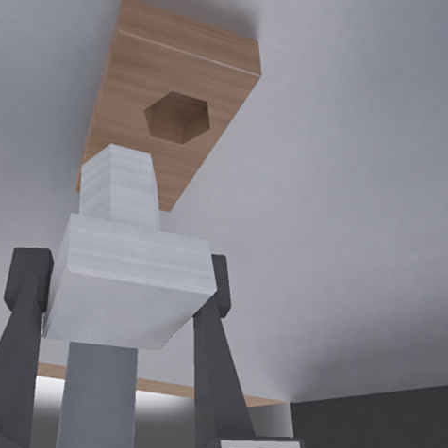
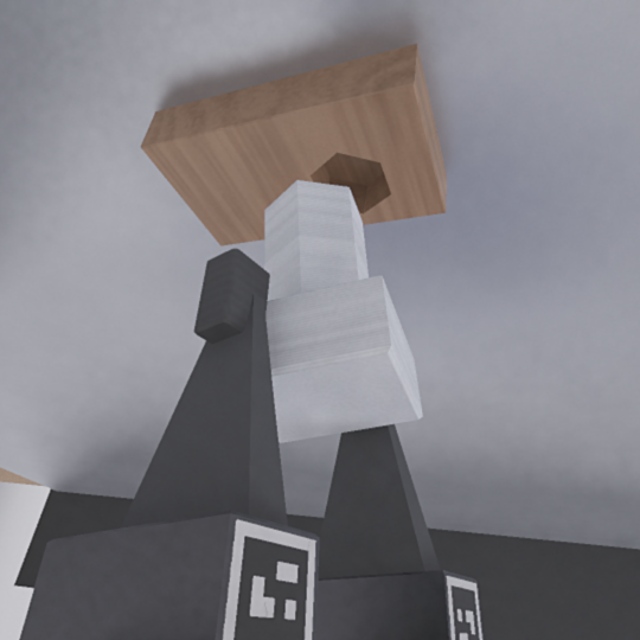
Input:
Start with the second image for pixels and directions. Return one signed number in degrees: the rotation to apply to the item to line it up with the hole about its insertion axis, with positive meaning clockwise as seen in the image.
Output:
-3

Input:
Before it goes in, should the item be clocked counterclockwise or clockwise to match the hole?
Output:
counterclockwise

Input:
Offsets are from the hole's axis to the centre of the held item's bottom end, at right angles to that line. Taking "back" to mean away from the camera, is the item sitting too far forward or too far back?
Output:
too far forward

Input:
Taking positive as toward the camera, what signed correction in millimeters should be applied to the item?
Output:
-17.9 mm

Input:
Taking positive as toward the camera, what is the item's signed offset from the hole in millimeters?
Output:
+17.9 mm

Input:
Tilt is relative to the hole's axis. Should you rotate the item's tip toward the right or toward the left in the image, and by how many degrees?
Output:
Toward the right, 10°

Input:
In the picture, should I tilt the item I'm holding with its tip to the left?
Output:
No

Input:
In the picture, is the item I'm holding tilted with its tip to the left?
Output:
Yes

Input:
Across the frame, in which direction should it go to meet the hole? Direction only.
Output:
right

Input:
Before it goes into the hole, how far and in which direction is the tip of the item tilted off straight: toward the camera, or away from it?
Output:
3° away from the camera

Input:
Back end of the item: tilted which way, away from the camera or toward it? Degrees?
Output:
Toward the camera, 3°

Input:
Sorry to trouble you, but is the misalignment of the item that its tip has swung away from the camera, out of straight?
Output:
Yes
